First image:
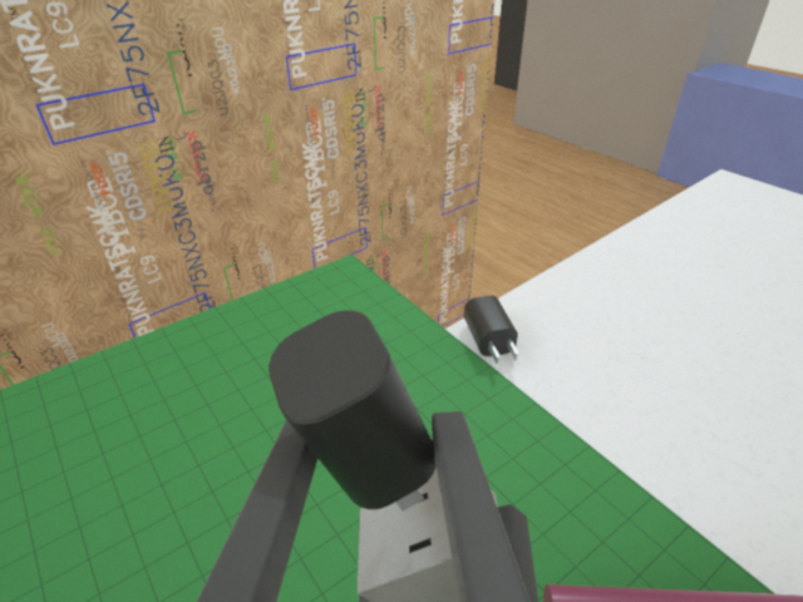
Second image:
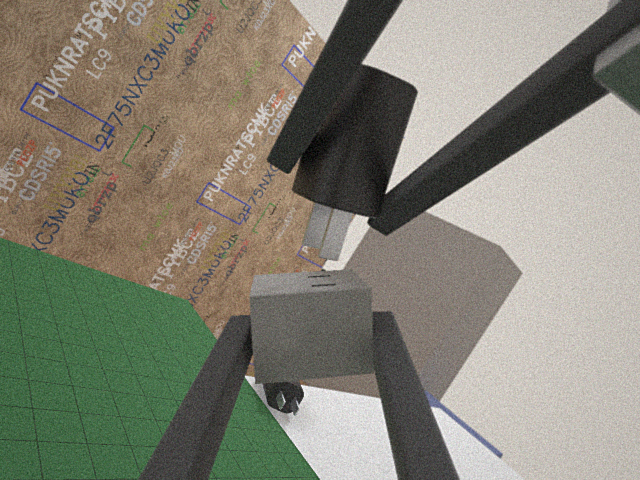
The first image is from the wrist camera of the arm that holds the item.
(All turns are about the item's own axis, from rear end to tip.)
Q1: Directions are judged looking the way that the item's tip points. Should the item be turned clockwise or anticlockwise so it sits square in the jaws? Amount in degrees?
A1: clockwise, 21°
